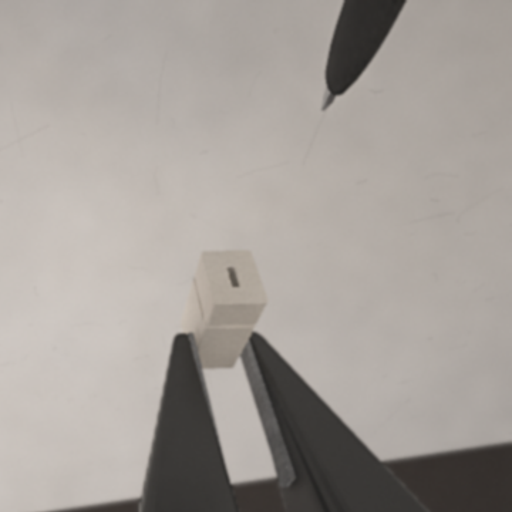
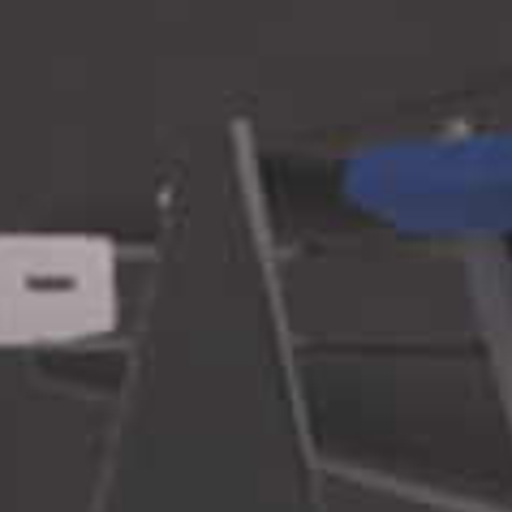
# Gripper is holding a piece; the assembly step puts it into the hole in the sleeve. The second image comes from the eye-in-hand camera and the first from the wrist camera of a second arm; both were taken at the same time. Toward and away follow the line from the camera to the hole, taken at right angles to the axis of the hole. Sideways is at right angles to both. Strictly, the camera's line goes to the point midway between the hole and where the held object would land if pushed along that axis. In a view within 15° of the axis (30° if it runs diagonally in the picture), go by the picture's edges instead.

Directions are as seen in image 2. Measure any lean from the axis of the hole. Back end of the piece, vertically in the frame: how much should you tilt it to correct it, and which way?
12°, up

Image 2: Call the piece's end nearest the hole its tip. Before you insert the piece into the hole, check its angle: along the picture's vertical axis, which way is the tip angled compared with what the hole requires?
Up

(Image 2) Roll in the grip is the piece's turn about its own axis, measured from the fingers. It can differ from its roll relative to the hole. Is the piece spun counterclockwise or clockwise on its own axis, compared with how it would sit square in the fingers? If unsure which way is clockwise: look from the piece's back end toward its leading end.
clockwise

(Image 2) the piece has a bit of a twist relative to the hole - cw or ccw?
cw

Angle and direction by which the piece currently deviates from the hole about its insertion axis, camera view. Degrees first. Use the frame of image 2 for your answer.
18° clockwise

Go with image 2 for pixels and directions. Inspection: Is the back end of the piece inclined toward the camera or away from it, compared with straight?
The back end is inclined 12° away from the camera.

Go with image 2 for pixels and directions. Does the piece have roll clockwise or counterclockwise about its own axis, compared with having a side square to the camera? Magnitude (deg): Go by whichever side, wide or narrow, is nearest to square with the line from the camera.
24° clockwise
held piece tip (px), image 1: (323, 104)
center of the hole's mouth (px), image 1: (233, 276)
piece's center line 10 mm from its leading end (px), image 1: (357, 33)
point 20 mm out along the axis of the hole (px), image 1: (268, 189)
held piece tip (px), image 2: (167, 205)
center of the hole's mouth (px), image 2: (50, 283)
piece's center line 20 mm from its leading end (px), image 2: (337, 195)
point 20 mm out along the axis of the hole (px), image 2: (114, 259)
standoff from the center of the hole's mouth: 33.5 mm
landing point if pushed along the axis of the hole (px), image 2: (49, 256)
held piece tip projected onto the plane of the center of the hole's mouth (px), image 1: (248, 275)
